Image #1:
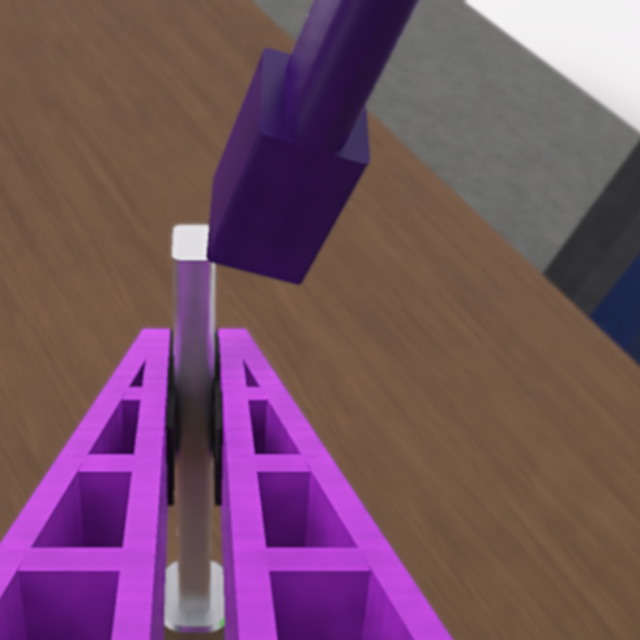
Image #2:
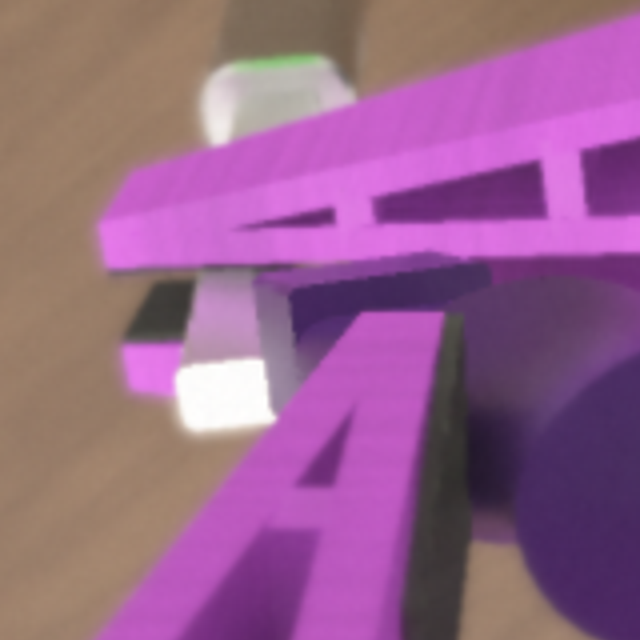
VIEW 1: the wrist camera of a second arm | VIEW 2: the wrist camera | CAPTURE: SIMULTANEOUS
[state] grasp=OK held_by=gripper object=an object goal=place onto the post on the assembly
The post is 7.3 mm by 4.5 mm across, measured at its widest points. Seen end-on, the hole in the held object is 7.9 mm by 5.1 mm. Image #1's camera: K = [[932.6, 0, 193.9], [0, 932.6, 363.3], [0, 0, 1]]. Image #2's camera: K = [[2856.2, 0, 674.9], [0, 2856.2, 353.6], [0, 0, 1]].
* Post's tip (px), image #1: (194, 241)
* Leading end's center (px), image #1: (255, 230)
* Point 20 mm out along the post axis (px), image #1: (193, 55)
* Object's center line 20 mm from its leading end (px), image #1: (338, 53)
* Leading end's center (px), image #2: (354, 334)
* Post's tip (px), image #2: (234, 393)
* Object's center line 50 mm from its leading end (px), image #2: (542, 411)
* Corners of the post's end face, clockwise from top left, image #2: (174, 368), (284, 356), (294, 418), (185, 430)
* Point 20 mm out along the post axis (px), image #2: (213, 527)
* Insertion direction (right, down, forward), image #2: [-0.08, -0.39, 0.92]
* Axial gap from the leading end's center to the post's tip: 6 mm
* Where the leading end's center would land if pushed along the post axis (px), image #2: (356, 296)
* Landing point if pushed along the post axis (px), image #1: (253, 287)
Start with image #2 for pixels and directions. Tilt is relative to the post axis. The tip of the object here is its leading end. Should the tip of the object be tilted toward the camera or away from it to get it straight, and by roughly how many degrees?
Toward the camera, 20°
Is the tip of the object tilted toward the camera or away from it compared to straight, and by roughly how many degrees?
Away from the camera, 20°
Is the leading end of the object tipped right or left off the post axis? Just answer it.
Left
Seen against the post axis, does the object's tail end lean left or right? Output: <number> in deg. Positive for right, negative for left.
9
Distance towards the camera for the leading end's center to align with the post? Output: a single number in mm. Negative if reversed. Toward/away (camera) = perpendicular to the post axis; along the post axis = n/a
-8
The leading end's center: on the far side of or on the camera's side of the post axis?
Camera's side
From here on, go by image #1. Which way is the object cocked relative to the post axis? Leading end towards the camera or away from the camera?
Away
